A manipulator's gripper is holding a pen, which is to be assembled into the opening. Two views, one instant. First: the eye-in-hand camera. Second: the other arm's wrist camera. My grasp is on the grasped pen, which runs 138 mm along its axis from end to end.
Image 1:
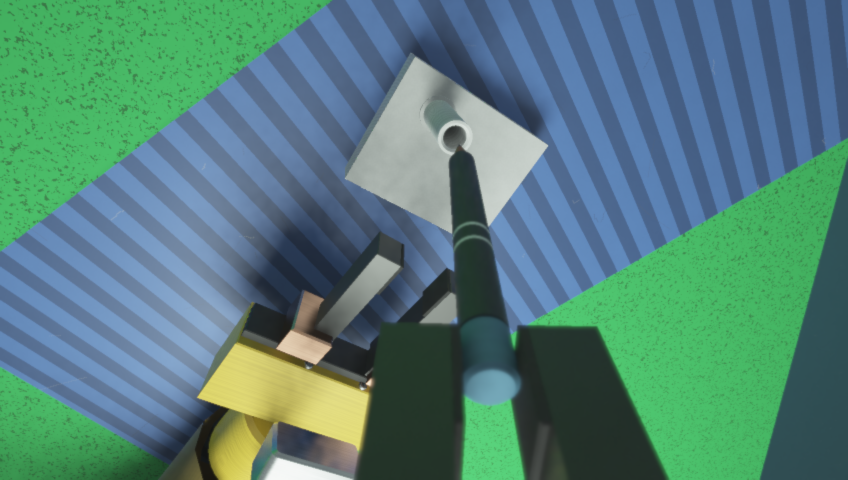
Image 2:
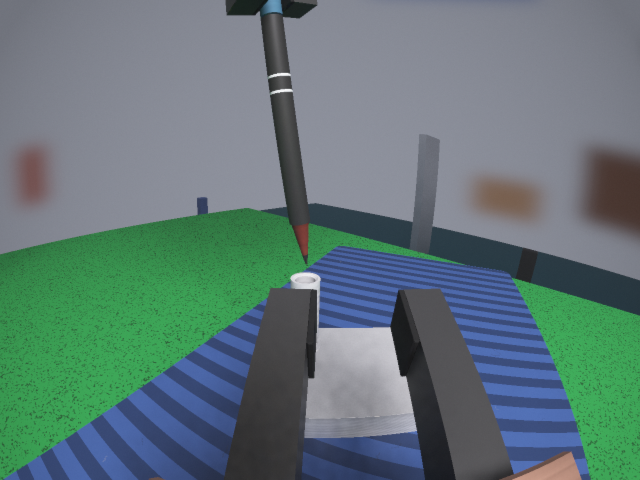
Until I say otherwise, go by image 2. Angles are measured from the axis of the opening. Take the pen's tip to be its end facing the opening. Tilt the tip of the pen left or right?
Left

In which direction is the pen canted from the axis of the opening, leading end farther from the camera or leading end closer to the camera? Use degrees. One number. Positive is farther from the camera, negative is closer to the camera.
5.4

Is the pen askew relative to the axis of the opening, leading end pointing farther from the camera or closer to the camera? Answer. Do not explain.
farther

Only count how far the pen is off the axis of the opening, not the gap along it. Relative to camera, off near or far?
Near

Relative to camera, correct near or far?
Far
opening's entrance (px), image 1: (455, 138)
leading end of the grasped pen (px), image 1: (459, 145)
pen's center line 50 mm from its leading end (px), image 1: (465, 189)
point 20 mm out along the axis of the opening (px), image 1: (465, 151)
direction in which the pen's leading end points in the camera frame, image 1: [0.03, -0.48, 0.88]
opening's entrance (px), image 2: (305, 278)
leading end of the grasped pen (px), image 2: (306, 264)
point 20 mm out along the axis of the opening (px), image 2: (305, 242)
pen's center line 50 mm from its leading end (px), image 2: (291, 168)
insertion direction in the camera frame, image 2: [-0.03, 0.96, 0.28]
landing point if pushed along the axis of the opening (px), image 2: (306, 278)
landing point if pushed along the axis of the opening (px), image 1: (455, 140)
